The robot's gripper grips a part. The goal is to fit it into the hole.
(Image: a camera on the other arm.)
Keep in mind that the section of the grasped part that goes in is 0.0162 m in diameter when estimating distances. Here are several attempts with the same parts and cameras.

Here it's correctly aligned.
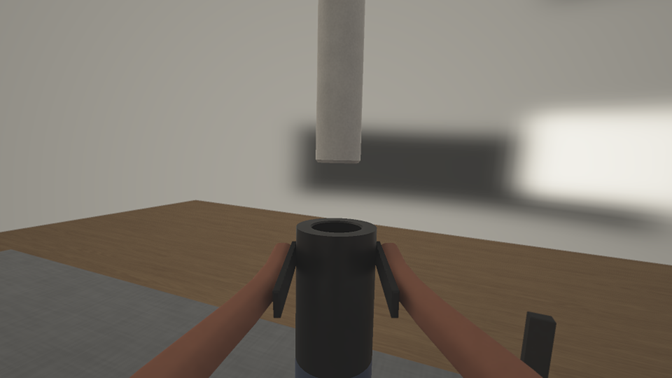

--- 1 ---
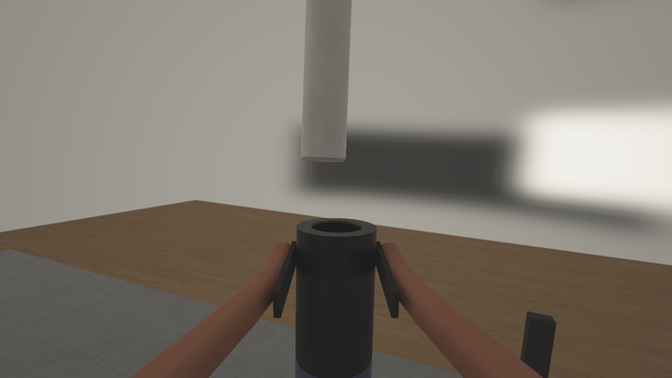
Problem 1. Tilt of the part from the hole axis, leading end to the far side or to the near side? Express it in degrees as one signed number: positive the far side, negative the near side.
-3
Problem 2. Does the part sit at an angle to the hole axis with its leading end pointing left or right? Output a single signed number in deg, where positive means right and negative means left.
-1
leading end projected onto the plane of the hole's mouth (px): [322, 225]
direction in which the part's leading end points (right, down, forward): [-0.04, 1.00, 0.05]

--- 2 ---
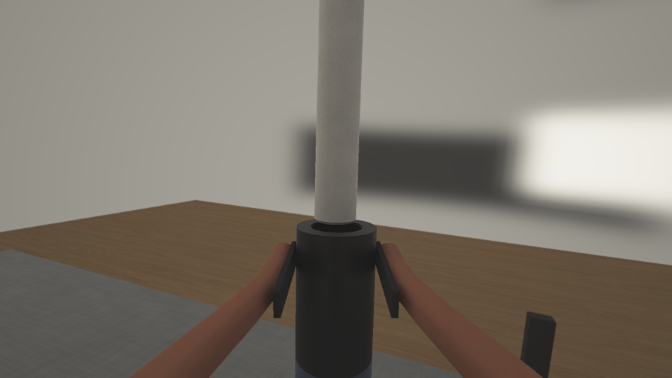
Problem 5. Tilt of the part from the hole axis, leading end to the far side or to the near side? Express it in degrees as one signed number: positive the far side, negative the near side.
0
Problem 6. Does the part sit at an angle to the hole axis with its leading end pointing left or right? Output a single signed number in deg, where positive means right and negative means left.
0
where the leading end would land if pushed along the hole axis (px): [335, 222]
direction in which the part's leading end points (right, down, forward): [-0.03, 0.99, 0.11]

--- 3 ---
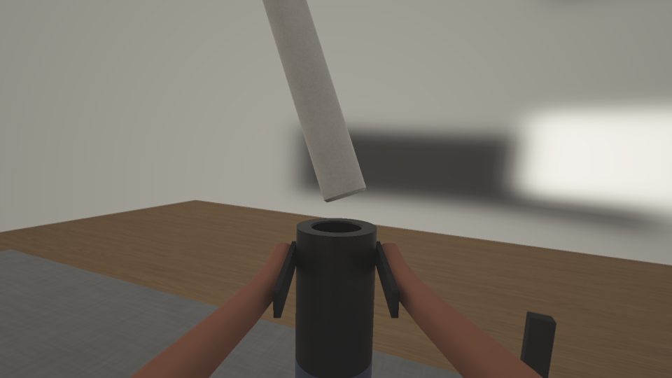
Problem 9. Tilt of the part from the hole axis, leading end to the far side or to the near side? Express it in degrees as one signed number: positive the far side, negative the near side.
-9
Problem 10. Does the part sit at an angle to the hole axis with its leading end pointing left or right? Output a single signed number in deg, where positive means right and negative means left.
19
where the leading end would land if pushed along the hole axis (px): [345, 226]
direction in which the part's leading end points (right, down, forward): [0.30, 0.95, -0.06]

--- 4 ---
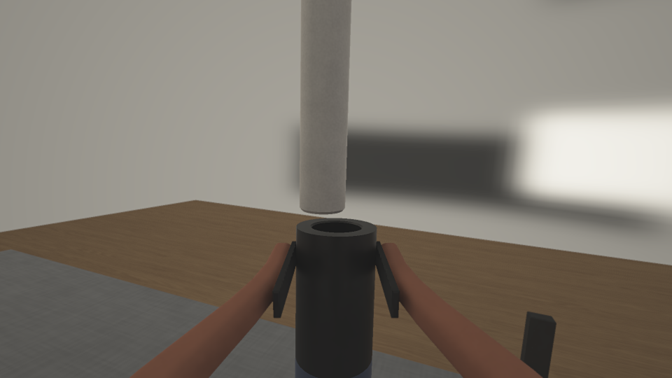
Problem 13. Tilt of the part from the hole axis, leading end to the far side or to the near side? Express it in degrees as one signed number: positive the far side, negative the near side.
3
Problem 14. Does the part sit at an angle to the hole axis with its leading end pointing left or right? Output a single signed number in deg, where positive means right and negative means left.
0
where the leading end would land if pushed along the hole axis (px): [321, 228]
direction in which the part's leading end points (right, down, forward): [-0.03, 0.99, 0.16]
